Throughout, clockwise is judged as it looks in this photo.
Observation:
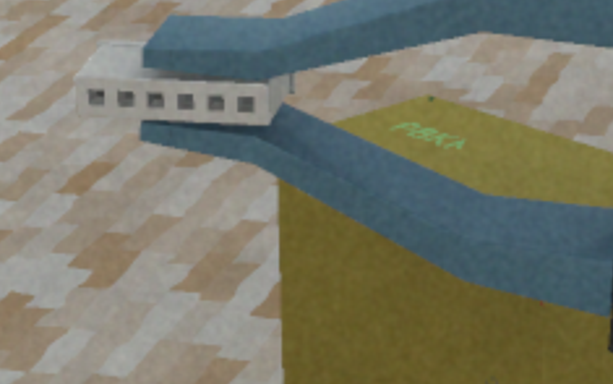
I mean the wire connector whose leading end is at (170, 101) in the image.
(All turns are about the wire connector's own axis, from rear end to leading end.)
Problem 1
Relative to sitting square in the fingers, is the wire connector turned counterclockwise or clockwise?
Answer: Counterclockwise
